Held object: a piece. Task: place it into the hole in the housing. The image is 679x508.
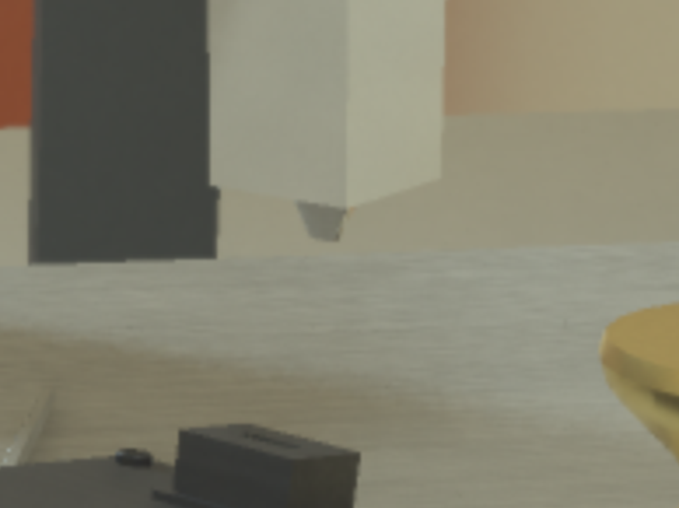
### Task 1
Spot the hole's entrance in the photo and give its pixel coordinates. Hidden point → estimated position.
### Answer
(269, 440)
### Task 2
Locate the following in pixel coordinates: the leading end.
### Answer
(323, 239)
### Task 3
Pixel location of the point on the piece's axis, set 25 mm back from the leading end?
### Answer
(325, 53)
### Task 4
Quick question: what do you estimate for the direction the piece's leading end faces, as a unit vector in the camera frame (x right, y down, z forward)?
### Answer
[0.07, 0.91, 0.41]
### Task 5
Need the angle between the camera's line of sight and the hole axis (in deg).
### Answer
79.8°
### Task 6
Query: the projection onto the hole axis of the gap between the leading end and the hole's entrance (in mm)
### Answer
28.7 mm
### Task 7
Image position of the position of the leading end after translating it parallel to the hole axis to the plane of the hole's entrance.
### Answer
(297, 448)
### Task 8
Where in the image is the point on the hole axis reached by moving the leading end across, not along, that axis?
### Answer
(295, 234)
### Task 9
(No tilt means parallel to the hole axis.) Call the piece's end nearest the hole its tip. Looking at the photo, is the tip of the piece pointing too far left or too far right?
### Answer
It's pointing too far right.
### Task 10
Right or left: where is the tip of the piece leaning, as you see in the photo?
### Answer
right
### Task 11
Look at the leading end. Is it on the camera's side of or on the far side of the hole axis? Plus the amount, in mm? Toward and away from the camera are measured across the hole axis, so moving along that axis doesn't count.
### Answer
Unclear from this view: somewhere between 13.0 mm to the camera's side and 1.0 mm to the camera's side. A closer look or another angle would help.
